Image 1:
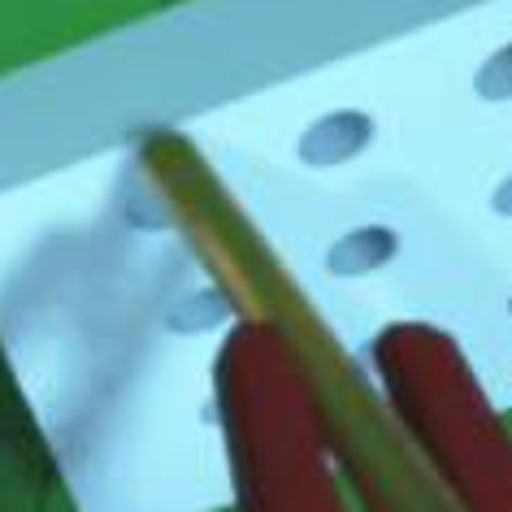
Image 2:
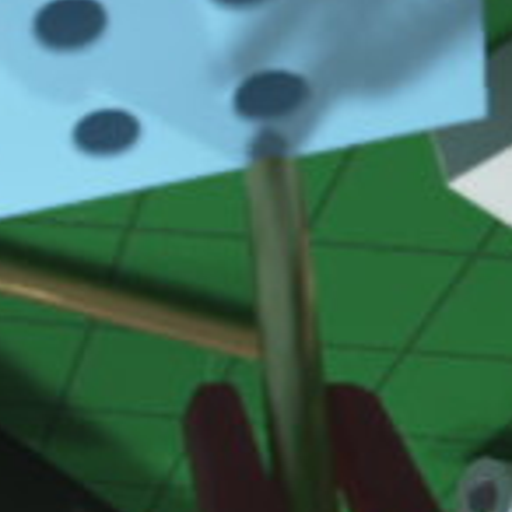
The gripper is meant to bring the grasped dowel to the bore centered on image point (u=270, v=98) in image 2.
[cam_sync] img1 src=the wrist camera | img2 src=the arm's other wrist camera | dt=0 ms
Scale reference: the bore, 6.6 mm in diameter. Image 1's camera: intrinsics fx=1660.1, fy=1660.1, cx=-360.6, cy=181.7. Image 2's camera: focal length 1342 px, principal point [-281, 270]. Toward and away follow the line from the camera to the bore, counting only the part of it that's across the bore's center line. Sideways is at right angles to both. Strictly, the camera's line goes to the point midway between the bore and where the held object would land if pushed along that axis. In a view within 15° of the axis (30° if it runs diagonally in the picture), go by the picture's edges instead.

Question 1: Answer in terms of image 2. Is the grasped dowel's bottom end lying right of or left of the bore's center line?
Left
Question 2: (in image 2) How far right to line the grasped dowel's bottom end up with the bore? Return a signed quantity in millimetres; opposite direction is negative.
1
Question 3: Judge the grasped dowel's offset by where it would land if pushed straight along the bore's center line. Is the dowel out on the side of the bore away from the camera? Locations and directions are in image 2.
Yes
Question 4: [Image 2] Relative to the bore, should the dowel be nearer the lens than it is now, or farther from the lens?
Nearer
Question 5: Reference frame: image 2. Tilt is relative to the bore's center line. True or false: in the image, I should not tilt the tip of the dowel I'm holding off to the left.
False
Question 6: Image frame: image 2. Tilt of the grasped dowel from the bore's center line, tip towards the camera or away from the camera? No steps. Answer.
Towards
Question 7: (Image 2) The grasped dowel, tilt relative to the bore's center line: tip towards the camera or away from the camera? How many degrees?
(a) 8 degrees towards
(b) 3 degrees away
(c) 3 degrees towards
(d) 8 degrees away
c
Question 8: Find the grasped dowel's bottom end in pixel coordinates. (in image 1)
[167, 157]
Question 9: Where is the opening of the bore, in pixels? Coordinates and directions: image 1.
[165, 208]
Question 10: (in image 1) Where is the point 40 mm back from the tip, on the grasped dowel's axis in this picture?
[404, 496]
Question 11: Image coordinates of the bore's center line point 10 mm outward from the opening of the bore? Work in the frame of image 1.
[204, 284]
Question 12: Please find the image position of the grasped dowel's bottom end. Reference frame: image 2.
[271, 172]
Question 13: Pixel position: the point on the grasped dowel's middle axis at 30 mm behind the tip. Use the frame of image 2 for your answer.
[298, 439]
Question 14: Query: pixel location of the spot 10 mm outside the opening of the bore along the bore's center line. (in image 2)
[286, 174]
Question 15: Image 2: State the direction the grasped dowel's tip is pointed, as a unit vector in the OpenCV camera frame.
[0.14, -0.83, 0.54]
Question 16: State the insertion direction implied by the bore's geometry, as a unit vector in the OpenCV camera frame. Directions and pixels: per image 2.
[0.09, -0.79, 0.61]
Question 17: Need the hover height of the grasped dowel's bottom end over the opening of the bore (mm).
2 mm
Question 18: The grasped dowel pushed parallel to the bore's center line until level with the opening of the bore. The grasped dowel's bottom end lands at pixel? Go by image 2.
[267, 155]
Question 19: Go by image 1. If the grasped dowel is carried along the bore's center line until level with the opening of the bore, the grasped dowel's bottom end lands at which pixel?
[158, 140]
